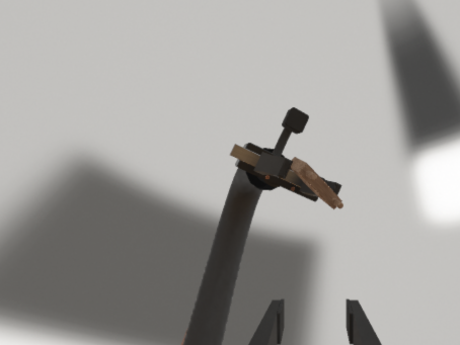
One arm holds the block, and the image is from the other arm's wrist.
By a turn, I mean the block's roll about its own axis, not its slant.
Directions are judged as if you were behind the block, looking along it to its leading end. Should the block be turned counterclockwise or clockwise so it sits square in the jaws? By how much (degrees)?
clockwise, 20 degrees

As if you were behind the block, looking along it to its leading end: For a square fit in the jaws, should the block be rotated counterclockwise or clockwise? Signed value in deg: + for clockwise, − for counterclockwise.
20

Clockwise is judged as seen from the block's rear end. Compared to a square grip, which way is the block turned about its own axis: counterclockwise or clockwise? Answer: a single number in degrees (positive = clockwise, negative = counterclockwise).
-20

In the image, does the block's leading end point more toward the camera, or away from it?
toward
